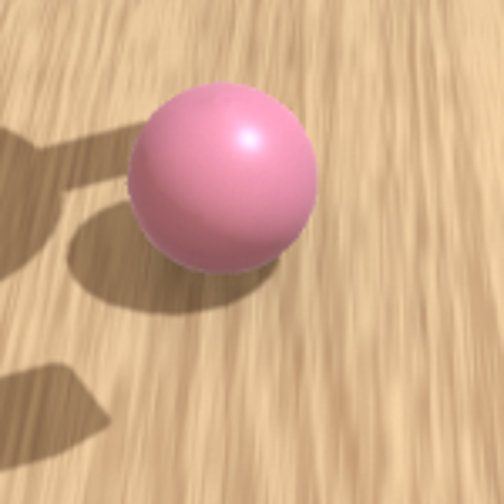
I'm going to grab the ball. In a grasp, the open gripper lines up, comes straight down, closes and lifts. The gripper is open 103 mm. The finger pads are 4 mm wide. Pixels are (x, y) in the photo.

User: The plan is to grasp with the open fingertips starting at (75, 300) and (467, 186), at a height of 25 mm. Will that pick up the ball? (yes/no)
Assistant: no
